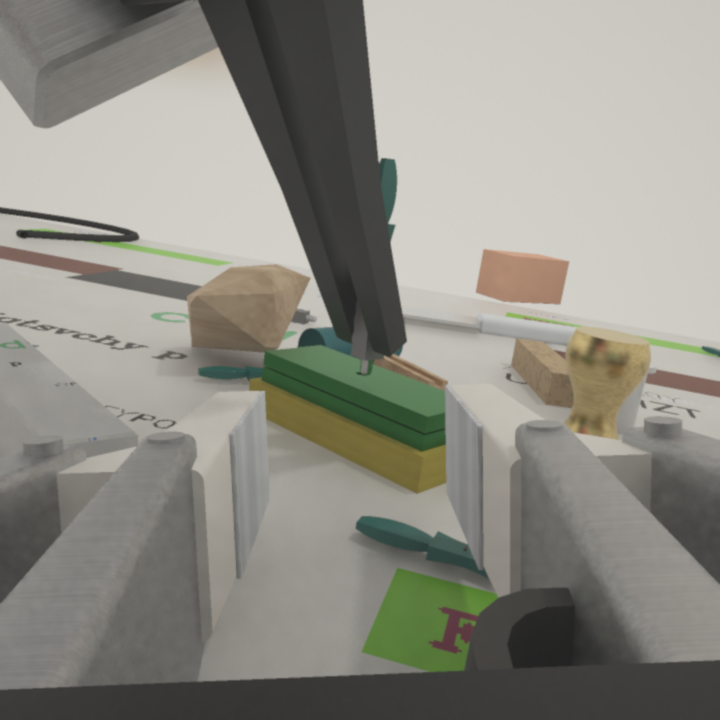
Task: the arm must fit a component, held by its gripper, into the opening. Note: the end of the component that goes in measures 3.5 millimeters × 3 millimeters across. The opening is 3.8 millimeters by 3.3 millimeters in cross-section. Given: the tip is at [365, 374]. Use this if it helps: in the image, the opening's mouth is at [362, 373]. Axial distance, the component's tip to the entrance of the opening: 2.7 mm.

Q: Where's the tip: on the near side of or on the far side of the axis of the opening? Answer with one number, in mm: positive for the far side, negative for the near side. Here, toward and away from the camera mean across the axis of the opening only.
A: -9.9
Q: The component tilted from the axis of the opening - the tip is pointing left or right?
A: Right
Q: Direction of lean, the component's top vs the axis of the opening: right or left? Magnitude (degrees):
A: 2.3° left
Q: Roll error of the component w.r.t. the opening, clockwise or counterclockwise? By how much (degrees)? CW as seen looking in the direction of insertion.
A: Unclear from this view: somewhere between 15.0° clockwise and 22.0° counterclockwise. I'd look again from closer, or from another side.
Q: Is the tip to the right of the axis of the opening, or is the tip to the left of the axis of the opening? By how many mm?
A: 0.9 mm right
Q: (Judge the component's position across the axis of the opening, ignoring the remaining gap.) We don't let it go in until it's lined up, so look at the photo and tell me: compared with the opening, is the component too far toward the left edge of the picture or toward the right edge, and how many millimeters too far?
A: Toward the right edge, 0.9 mm
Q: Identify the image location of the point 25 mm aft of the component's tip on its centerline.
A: [375, 282]
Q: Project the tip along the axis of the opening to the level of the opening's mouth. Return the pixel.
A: [364, 383]
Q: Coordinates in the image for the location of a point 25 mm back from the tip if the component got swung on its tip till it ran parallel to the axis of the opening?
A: [378, 283]
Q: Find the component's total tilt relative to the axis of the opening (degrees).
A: 2.3
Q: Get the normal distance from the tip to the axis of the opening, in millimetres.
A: 10.0
